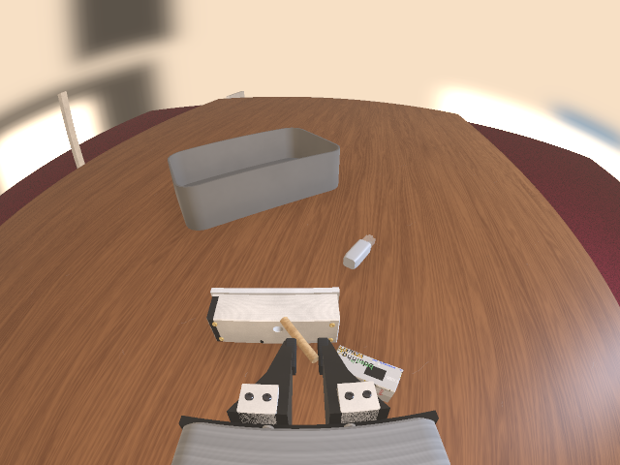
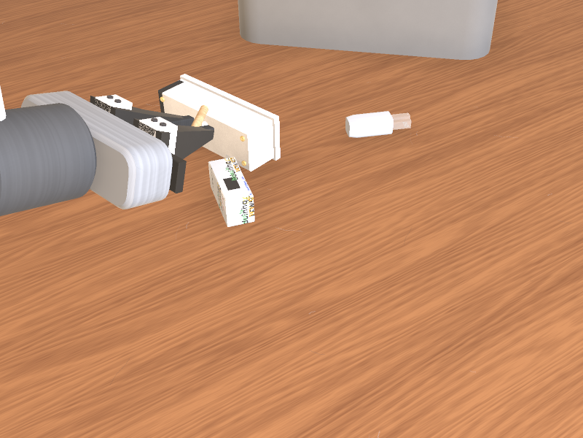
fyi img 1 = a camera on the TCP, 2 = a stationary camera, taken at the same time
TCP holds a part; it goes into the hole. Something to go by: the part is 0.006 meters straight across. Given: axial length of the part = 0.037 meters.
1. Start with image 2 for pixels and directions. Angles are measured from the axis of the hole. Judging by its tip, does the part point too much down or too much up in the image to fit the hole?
up

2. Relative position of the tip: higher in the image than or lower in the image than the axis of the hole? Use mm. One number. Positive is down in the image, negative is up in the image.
-11

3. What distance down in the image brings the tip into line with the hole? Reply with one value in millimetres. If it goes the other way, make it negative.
11

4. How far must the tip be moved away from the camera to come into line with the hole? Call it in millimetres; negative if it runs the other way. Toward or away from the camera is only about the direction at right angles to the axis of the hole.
15

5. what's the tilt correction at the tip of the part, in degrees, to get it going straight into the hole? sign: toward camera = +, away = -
+27.3°

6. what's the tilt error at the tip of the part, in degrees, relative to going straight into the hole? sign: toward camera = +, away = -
-27.3°

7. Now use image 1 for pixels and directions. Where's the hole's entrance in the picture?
[278, 329]

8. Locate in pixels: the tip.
[283, 319]

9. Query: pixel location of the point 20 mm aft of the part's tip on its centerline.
[299, 340]

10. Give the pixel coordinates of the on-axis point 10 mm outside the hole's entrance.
[277, 340]

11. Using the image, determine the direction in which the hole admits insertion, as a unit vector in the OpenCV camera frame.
[-0.02, -0.59, 0.80]

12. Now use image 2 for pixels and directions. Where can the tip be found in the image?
[204, 108]

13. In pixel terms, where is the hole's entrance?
[205, 125]

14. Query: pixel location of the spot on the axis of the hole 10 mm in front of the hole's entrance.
[195, 131]

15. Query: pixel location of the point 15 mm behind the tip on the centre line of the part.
[199, 119]

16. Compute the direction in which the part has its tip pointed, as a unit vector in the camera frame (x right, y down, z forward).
[0.15, -0.61, 0.78]

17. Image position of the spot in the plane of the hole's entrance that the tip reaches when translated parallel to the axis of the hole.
[208, 106]

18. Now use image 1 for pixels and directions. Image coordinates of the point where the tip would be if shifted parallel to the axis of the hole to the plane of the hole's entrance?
[284, 314]
